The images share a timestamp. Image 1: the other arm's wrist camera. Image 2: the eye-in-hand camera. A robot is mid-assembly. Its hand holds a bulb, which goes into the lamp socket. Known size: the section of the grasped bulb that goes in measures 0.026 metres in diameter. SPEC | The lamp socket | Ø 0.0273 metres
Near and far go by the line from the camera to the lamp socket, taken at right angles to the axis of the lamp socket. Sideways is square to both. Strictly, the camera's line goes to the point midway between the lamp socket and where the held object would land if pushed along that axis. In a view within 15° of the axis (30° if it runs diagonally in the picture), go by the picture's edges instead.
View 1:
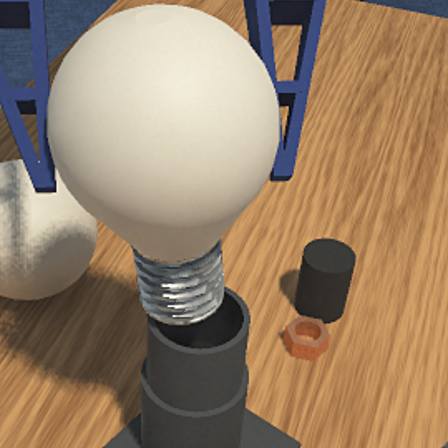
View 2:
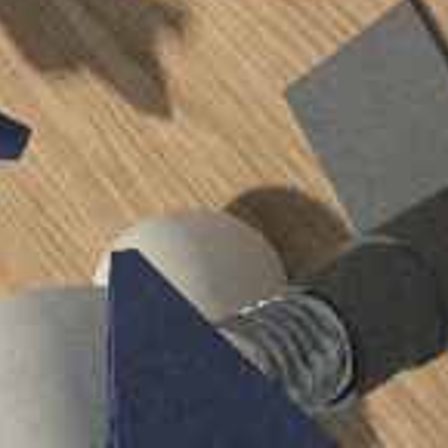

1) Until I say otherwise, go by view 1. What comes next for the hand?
Tilt the bulb's back end 6° to the right, pivoting on its leading end. Move the bulb 5.3 mm to the right and 2.6 mm nearer to the camera. Then slide it straight in.
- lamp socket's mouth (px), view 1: [199, 315]
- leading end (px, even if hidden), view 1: [182, 296]
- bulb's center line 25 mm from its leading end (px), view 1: [175, 232]
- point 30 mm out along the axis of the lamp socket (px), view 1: [203, 239]
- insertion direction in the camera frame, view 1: [-0.07, 0.73, 0.68]
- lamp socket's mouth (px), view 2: [306, 350]
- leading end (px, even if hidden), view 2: [305, 349]
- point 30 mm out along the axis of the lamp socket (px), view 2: [203, 407]
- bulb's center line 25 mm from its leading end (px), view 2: [220, 386]
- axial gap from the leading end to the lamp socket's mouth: 5.2 mm
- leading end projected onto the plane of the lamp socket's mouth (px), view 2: [322, 339]
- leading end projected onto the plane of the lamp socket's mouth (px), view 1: [182, 308]
